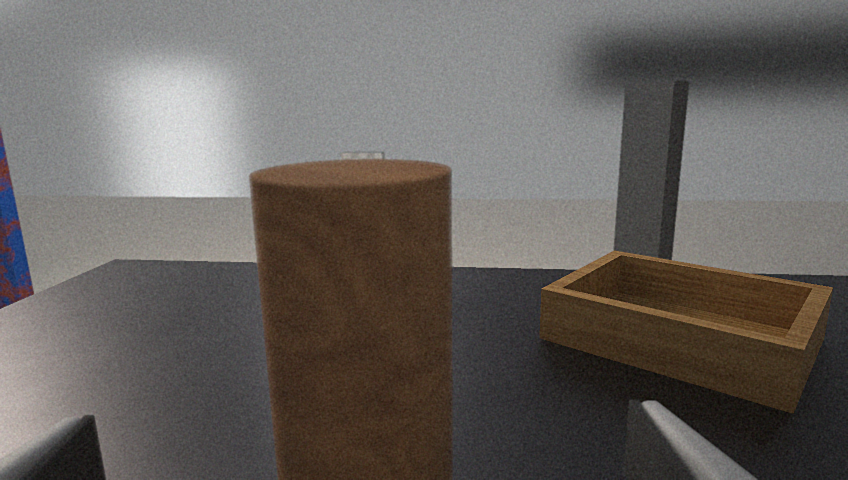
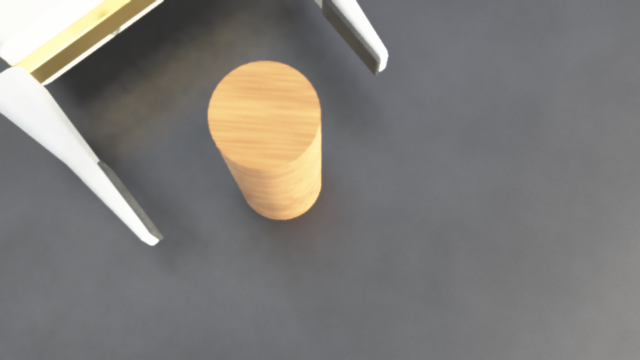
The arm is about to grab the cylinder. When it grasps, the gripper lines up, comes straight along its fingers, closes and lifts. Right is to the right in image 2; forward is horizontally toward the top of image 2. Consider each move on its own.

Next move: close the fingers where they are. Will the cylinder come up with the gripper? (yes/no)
yes

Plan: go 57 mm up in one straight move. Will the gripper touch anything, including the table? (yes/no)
no

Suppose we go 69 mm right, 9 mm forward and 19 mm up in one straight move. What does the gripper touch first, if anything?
The cylinder

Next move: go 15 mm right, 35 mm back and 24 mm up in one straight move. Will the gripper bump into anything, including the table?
No.

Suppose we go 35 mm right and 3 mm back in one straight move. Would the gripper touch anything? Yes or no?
No
